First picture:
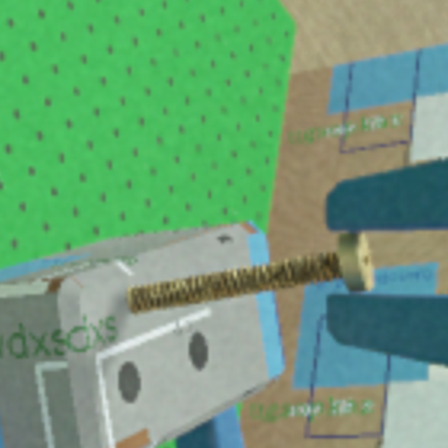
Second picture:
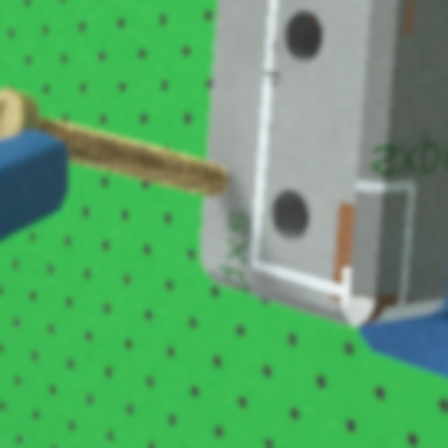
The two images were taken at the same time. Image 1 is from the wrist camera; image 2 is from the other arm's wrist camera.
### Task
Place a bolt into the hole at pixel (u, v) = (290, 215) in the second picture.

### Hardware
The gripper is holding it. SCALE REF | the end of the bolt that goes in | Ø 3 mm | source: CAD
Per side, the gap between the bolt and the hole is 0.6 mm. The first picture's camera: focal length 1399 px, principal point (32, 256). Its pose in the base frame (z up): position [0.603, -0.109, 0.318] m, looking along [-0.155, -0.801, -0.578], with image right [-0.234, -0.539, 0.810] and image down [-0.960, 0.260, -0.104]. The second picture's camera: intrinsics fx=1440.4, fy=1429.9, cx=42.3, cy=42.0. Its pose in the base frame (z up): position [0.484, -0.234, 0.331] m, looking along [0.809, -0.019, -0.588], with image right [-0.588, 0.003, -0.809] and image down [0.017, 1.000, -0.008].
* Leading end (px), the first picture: (131, 301)
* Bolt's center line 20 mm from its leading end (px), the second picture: (31, 132)
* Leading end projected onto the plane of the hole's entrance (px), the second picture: (224, 181)
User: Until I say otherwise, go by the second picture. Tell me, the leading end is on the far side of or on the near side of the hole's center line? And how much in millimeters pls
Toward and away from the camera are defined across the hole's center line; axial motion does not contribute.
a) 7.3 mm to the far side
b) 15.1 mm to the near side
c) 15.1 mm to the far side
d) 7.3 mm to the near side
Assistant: a
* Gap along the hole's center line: 0.8 mm
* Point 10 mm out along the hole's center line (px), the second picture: (200, 223)
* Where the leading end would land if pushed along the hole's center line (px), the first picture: (124, 301)
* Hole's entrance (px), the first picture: (129, 382)
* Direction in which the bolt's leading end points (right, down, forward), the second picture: [0.79, 0.24, 0.56]
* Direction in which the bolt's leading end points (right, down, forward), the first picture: [-0.91, 0.17, 0.37]
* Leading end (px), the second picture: (217, 181)
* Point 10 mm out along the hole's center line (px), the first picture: (219, 378)
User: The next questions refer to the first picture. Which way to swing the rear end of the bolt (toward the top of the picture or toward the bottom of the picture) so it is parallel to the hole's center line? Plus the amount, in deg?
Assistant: Down, 5°
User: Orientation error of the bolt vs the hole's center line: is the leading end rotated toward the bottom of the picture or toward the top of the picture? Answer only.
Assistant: Down
